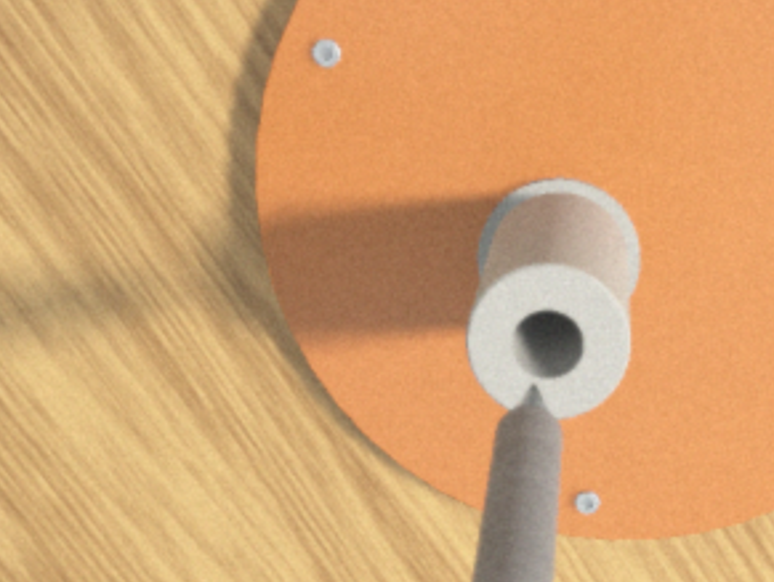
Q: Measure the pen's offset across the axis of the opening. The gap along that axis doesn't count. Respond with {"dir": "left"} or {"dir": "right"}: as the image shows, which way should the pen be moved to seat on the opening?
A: {"dir": "right"}
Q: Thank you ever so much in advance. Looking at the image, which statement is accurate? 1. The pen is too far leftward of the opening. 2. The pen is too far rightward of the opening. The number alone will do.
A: 1
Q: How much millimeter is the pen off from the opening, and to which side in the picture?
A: 1.0 mm to the left
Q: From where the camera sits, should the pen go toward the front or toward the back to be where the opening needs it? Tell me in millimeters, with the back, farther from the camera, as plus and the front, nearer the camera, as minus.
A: -1.9 mm
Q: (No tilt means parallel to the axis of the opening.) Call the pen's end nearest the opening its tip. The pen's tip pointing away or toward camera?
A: toward
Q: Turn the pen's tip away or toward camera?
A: away
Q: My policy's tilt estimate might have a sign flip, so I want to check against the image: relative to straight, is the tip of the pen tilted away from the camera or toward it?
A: The tip is tilted toward the camera.
